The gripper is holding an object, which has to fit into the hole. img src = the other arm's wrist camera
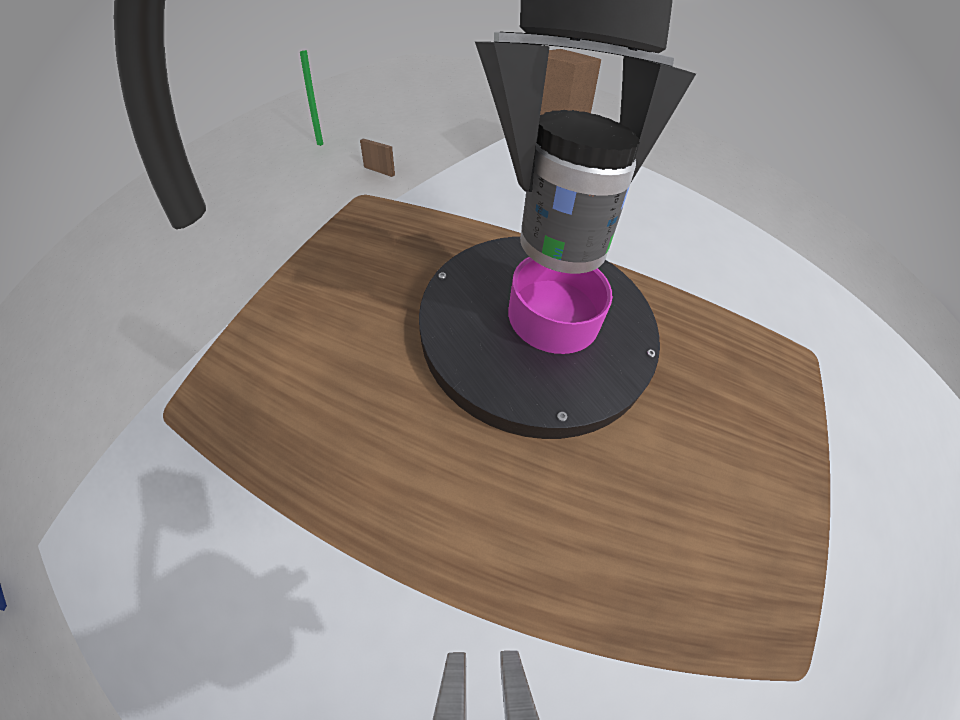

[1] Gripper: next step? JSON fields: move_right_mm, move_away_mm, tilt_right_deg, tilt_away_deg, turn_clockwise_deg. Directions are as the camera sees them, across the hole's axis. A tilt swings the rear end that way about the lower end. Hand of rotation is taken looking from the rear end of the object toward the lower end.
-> {"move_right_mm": 7.0, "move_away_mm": -10.2, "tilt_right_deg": 0, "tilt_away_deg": 0, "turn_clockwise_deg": 0}
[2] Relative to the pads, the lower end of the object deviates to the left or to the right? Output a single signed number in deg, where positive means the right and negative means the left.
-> 1
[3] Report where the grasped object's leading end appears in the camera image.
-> [563, 245]
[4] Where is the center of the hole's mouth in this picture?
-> [563, 284]
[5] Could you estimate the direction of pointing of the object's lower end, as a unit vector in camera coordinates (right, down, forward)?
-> [-0.03, 0.56, 0.83]
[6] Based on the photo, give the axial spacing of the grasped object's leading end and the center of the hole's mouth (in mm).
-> 26.7
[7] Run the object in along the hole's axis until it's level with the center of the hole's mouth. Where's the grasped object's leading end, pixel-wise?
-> [556, 273]
